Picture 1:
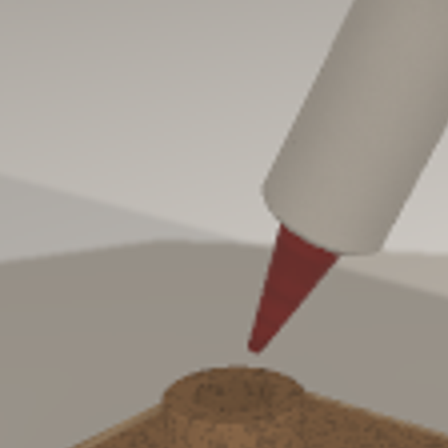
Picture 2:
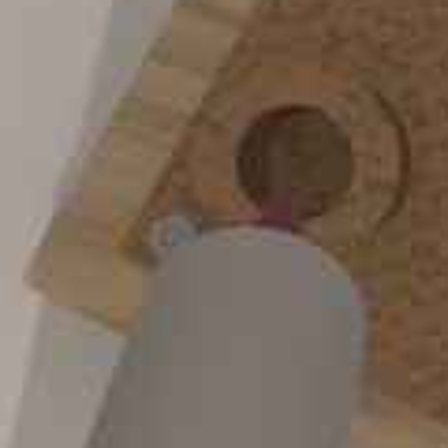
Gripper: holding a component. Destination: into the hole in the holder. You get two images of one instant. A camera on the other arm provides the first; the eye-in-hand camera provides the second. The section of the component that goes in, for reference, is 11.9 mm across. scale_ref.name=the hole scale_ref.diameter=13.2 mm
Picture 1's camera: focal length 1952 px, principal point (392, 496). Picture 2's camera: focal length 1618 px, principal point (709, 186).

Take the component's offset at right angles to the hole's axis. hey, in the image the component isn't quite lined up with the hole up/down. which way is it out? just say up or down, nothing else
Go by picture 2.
down

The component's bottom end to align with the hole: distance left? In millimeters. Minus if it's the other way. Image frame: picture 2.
0.1

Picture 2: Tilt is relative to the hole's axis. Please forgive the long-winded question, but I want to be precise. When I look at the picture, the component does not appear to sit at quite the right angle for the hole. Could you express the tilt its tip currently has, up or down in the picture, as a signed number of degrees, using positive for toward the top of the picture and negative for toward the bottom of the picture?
+26°

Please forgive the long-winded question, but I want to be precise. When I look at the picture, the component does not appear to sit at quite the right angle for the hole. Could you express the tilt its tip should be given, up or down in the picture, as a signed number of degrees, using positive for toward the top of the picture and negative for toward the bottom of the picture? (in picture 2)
-26°
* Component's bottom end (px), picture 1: (254, 349)
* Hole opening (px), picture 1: (234, 394)
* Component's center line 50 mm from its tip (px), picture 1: (393, 79)
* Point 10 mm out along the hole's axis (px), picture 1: (232, 337)
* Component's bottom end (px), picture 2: (287, 195)
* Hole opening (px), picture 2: (295, 163)
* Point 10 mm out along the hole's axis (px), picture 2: (284, 163)
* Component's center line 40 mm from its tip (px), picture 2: (231, 411)
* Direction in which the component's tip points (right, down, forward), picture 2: [-0.11, -0.46, 0.88]
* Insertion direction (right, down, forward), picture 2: [-0.13, -0.02, 0.99]
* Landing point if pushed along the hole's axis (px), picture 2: (296, 194)
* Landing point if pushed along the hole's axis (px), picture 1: (255, 395)

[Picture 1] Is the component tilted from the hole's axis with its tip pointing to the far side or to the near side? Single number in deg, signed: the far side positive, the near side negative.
6

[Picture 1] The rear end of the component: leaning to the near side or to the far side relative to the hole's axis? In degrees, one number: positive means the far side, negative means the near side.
-6
